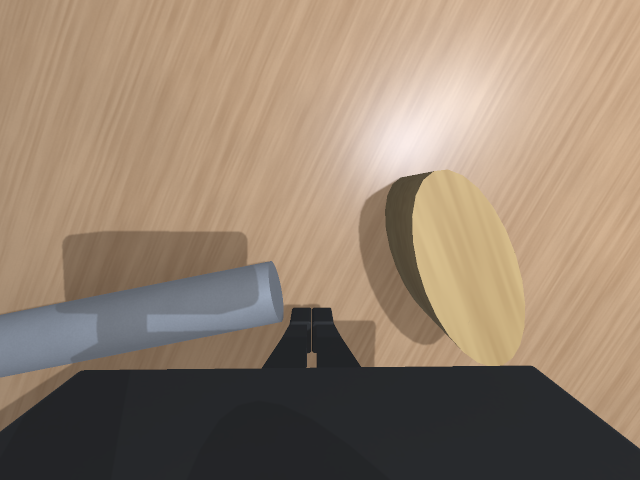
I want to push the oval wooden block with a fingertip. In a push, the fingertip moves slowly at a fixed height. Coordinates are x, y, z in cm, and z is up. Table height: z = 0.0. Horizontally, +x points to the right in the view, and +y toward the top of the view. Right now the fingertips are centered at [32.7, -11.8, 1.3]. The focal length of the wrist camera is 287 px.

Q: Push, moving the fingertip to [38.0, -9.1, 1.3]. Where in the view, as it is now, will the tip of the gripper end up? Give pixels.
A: [427, 264]

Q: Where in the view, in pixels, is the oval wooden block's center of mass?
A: [446, 261]

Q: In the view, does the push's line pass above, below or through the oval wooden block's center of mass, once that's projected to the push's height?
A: Through it

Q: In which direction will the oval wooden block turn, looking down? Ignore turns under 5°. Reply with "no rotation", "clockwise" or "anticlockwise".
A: no rotation

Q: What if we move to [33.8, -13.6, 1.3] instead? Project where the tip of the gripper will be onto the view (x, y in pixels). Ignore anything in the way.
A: [335, 357]

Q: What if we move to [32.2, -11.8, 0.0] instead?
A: [302, 310]
